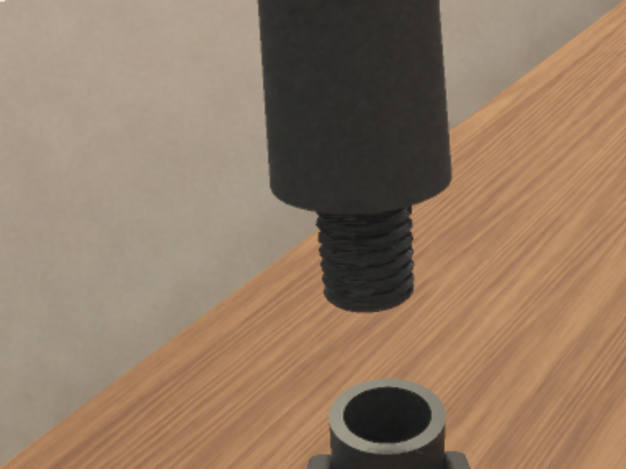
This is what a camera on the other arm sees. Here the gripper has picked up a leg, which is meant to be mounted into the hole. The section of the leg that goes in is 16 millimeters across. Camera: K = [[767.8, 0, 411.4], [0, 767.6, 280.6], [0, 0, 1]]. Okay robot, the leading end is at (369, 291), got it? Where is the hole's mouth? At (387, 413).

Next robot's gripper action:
Tilt the leg's back end 3° right, pivoting on its leading end. Shift the leg 2.9 mm right and 1.0 mm toward the camera. Then slide it straight in.
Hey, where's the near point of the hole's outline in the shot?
(388, 443)
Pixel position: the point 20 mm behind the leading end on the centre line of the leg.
(361, 181)
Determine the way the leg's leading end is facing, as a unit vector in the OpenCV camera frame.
[0.03, 0.88, 0.48]
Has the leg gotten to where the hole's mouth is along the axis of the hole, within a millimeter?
No
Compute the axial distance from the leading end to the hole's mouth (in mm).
26.1 mm
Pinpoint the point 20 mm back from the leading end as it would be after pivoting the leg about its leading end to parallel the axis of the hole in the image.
(367, 182)
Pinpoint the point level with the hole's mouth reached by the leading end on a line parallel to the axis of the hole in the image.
(371, 410)
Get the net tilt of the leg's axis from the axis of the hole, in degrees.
3°
